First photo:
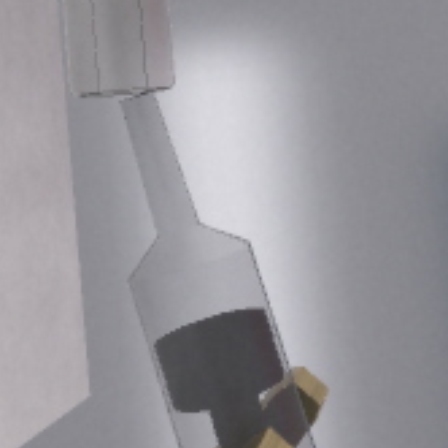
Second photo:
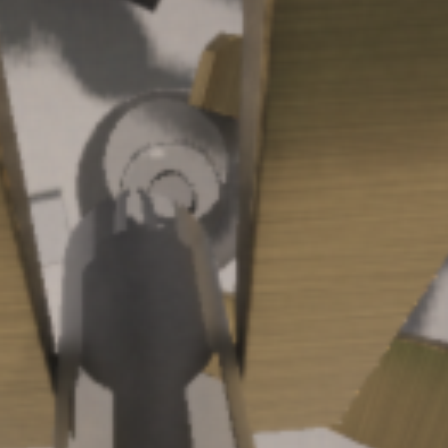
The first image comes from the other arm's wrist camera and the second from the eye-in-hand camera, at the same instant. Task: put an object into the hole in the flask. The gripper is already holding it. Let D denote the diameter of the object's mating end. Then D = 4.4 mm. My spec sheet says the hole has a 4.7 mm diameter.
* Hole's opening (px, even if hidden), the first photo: [123, 92]
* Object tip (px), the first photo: [136, 96]
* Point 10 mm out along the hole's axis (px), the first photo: [131, 197]
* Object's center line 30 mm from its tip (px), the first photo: [230, 395]
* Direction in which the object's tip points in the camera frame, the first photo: [-0.30, -0.95, 0.08]
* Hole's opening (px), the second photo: [171, 201]
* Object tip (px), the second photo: [134, 206]
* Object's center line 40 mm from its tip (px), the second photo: [149, 390]
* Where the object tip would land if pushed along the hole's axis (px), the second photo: [134, 205]
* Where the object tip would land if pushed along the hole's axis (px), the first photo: [136, 89]
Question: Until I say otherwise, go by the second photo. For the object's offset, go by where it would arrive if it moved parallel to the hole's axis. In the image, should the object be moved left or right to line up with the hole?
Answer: Right
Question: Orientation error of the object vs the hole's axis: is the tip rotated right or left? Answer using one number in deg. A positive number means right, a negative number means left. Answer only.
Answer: -2.1
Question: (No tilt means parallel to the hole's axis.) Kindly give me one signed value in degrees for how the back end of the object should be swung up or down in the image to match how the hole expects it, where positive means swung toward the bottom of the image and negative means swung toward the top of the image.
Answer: -13.9°
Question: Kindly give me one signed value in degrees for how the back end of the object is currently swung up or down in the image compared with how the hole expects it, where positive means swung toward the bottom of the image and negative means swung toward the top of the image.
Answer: +13.9°
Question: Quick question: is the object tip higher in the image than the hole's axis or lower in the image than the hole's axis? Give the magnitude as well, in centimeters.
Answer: Lower, 0.04 cm
